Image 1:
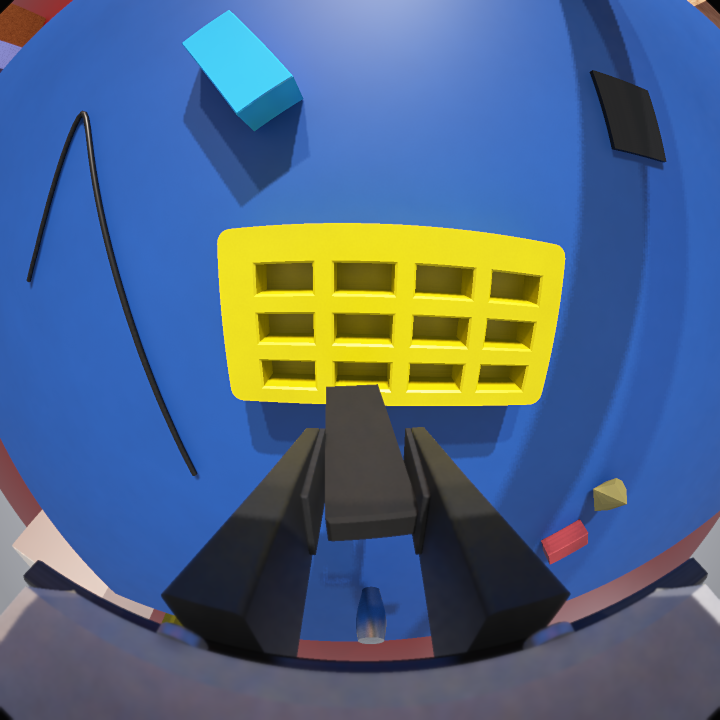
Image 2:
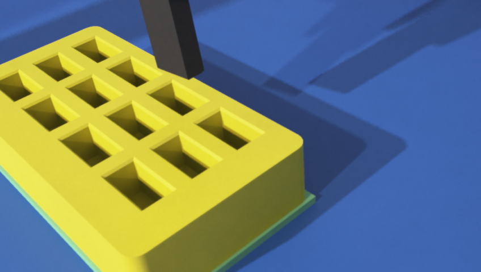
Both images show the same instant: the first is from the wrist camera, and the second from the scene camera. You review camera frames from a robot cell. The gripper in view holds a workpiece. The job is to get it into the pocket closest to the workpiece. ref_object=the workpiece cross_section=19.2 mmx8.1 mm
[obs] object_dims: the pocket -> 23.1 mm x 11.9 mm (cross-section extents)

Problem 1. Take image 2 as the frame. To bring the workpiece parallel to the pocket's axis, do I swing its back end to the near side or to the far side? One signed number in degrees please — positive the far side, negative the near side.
-5
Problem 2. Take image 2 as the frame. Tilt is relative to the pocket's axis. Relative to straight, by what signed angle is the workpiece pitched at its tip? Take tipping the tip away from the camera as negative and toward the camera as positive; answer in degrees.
+5°
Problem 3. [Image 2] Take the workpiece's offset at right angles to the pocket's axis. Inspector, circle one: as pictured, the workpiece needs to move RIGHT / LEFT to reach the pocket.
Left
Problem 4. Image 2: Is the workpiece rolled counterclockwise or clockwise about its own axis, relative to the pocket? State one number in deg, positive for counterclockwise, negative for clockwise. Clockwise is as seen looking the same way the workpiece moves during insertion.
2
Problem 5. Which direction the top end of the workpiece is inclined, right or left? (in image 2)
It is inclined to the left.
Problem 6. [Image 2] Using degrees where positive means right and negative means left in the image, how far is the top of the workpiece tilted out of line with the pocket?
-3°
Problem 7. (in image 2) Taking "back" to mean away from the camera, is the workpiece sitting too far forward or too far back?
too far forward
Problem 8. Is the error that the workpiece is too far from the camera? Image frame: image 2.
No
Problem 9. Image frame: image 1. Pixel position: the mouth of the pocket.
(362, 376)
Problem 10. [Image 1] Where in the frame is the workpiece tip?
(352, 394)
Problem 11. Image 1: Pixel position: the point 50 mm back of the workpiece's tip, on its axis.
(366, 486)
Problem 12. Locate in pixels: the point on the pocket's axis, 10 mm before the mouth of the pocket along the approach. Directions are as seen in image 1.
(361, 387)
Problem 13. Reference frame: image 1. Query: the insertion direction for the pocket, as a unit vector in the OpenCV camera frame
[0.02, -0.35, 0.94]
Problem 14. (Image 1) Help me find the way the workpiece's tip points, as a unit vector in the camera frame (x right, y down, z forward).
[-0.09, -0.35, 0.93]
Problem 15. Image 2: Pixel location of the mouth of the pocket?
(176, 96)
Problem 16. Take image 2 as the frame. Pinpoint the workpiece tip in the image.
(180, 71)
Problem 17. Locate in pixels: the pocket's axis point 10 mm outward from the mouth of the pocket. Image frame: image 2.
(172, 75)
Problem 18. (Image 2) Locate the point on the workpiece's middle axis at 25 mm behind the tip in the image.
(165, 9)
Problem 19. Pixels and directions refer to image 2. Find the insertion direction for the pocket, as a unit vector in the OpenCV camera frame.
[0.09, 0.79, 0.60]
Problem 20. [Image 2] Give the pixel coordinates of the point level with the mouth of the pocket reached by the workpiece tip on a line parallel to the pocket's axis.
(185, 98)
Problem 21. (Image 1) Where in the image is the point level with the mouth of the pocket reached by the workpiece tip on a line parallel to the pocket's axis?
(353, 380)
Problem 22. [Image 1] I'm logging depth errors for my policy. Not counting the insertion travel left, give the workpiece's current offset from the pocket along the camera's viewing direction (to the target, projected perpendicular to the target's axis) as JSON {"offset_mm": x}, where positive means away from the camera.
{"offset_mm": 1.9}
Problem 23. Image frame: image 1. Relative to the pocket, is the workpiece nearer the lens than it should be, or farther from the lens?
Farther
